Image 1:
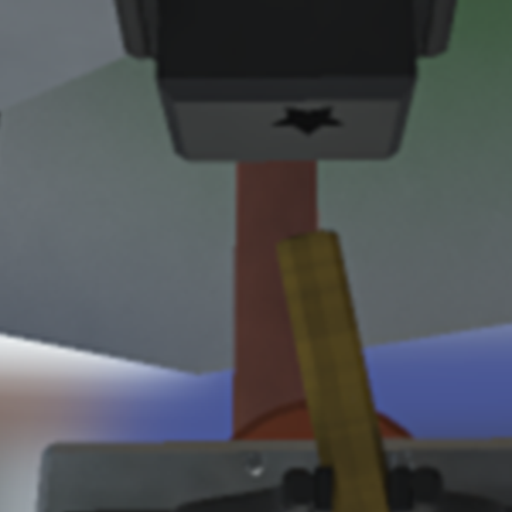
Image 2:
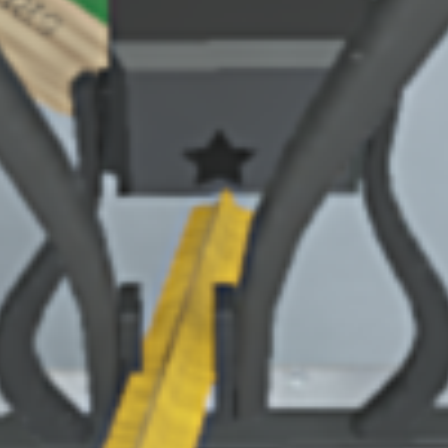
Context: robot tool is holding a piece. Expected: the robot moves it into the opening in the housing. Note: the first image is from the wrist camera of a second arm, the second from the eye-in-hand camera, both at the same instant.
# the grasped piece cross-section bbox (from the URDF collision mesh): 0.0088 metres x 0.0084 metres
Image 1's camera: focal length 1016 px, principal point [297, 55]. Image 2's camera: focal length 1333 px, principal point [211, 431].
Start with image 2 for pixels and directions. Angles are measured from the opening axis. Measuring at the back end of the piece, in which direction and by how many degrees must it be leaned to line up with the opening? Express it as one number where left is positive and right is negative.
-11°

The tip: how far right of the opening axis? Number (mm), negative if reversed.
0.6

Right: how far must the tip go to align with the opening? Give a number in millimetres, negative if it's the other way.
-0.6

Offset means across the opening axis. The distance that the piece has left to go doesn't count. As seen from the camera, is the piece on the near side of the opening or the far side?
near

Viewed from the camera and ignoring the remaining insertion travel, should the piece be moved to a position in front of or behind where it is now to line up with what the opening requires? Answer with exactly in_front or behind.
behind

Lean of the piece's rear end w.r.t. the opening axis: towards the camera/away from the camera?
towards

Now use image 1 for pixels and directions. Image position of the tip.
[306, 234]

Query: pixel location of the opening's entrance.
[308, 119]

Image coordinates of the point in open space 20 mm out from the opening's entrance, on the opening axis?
[310, 258]

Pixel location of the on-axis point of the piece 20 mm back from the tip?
[337, 383]

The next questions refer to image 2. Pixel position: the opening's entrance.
[219, 161]

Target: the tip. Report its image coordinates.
[226, 216]

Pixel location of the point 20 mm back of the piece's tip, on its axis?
[199, 300]

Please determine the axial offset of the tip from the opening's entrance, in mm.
15.4

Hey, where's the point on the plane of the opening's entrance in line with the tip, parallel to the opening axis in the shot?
[222, 139]

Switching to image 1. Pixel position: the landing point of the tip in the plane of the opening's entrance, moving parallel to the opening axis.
[305, 130]
